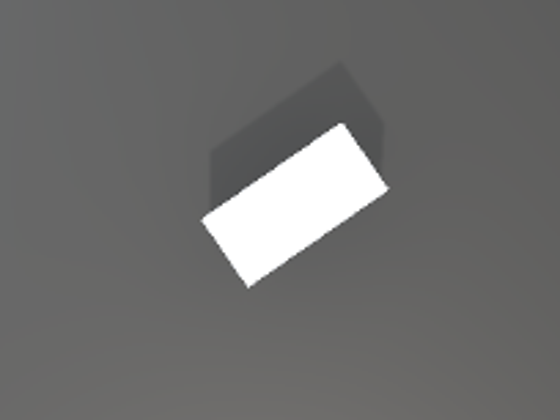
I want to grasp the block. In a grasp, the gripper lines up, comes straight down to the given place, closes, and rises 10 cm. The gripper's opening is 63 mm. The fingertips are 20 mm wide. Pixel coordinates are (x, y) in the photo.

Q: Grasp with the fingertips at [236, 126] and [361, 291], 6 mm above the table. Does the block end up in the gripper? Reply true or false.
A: true
